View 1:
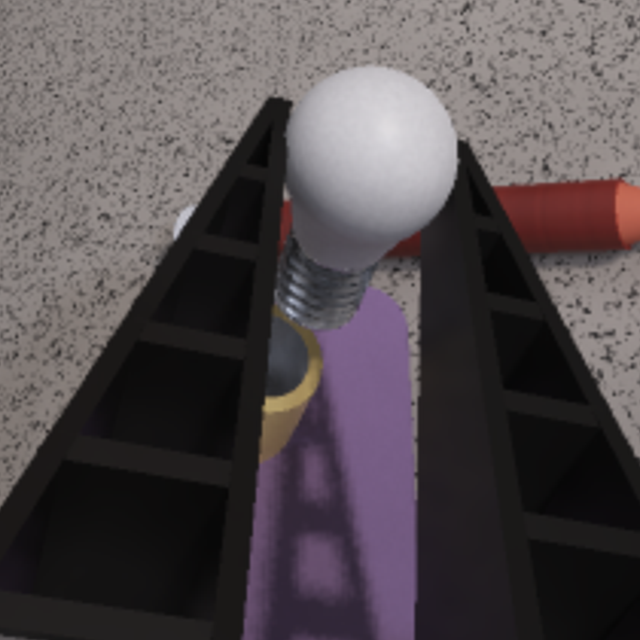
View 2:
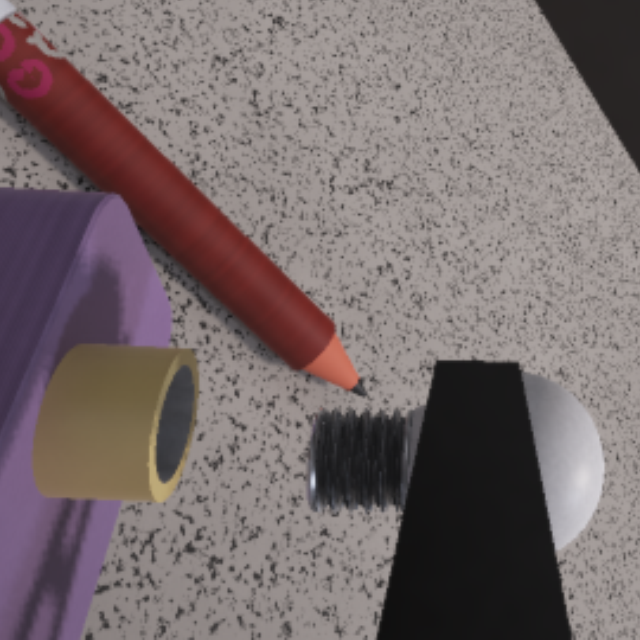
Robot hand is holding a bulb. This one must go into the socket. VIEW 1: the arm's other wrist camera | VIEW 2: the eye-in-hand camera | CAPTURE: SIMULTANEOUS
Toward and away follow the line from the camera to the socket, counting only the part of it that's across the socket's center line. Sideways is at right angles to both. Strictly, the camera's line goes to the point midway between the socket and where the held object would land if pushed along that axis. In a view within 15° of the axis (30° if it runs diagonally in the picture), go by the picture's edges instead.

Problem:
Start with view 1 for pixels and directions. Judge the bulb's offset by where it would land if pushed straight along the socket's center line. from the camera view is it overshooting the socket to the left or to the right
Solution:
to the right
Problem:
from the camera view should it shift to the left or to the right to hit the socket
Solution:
to the left
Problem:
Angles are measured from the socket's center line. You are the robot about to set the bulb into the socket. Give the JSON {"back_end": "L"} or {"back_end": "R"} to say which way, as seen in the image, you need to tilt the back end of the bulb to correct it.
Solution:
{"back_end": "R"}
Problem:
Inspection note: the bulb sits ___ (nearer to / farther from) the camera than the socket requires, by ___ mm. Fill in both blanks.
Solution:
Nearer to, 2 mm
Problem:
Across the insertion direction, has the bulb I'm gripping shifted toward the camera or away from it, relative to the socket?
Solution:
It has shifted toward the camera.
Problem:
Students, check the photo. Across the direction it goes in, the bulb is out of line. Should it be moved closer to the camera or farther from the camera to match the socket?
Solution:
Farther
